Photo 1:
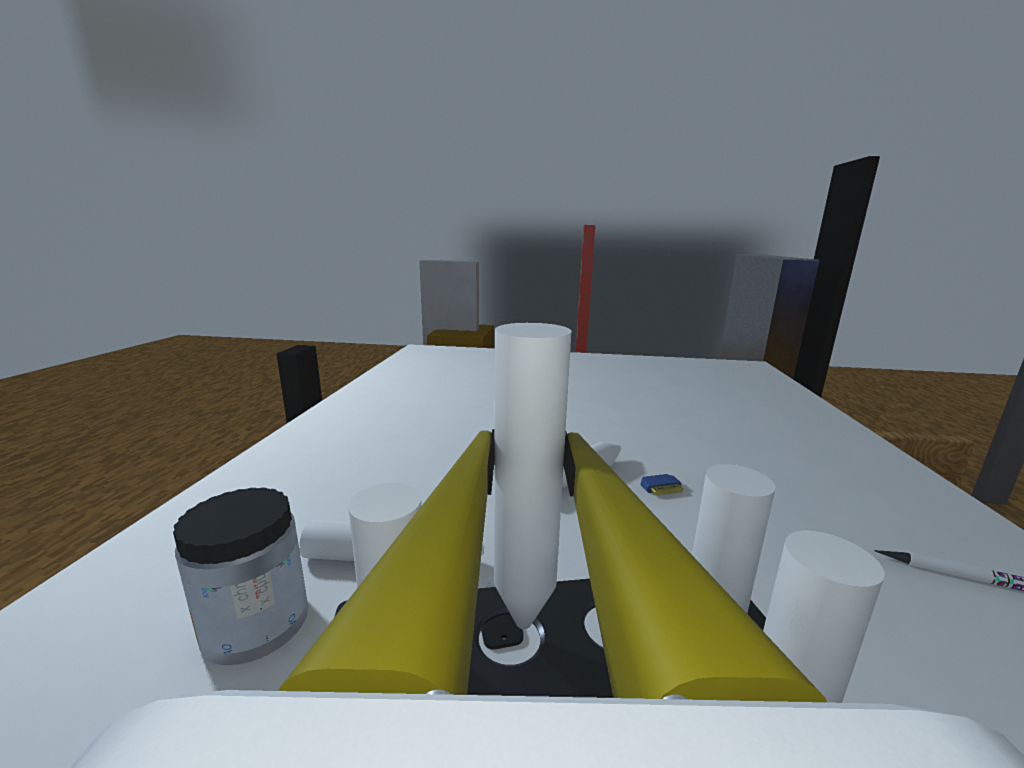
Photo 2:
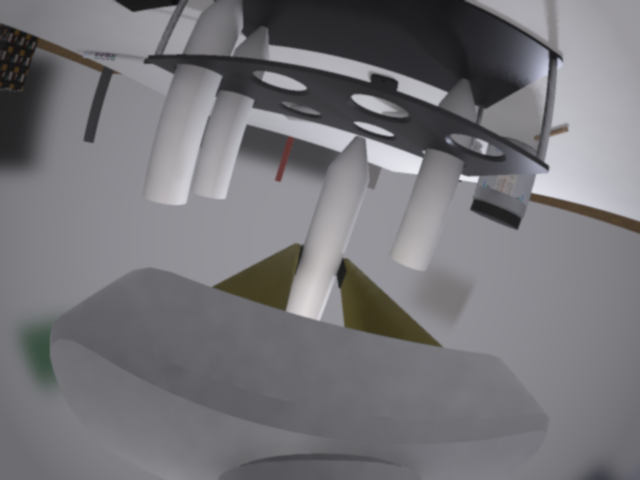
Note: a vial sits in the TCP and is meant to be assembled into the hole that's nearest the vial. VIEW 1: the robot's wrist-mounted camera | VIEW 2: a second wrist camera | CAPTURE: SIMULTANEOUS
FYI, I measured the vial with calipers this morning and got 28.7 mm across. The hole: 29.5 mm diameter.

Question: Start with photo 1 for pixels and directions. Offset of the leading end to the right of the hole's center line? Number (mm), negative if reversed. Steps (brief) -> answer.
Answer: Leading end at [523, 623], hole at [509, 634]
Gap along the axis ≈ 7.1 mm
Pushed straight in, it lands at [523, 634]
Its miss has a component of 13.7 px to the right
Scale that way ≈ 2.09 px/mm
Offset = 13.7 / 2.09 = 6.6 mm
Final answer: 6.6
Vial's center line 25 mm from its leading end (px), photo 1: [525, 579]
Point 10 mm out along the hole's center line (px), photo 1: [509, 618]
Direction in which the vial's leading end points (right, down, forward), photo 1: [-0.02, 0.95, 0.31]
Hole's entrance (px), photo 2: [373, 131]
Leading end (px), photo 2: [360, 137]
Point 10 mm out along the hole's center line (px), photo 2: [368, 144]
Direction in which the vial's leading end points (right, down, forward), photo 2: [0.30, -0.92, -0.23]
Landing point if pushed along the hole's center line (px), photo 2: [363, 128]
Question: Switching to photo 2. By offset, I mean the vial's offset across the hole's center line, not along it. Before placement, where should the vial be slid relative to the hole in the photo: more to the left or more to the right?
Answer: It should be slid more to the right.
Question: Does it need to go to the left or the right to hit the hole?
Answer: right
